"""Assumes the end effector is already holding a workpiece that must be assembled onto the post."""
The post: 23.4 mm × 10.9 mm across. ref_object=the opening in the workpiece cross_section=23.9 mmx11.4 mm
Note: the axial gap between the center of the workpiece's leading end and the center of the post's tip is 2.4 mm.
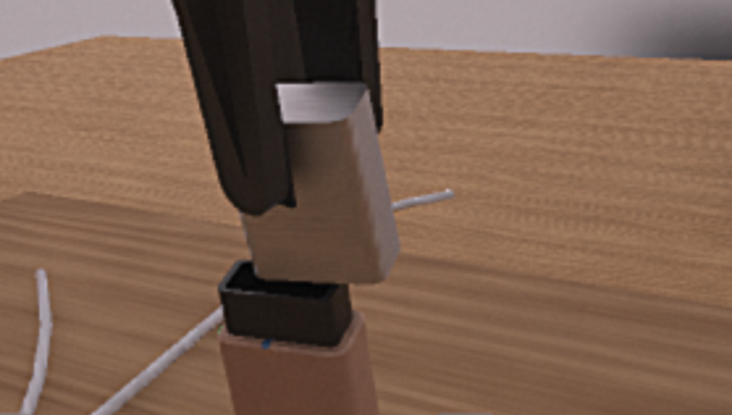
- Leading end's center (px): (327, 260)
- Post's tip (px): (281, 279)
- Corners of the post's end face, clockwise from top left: (237, 258), (348, 269), (329, 302), (214, 290)
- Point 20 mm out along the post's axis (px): (263, 187)
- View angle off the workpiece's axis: 56°
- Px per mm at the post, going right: 5.3
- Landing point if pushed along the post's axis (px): (329, 271)
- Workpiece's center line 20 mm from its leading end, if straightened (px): (311, 167)

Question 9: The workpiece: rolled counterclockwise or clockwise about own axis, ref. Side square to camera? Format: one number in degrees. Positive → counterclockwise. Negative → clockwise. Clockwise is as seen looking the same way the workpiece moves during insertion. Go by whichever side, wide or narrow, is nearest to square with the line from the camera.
-27

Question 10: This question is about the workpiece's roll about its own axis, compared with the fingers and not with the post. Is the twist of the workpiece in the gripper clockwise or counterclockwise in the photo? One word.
counterclockwise

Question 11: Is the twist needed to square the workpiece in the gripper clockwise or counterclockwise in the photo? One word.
clockwise

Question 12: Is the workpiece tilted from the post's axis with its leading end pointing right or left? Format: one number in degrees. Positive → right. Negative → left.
3

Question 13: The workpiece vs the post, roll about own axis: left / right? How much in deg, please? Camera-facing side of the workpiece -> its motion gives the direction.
1° right
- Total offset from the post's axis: 9.3 mm
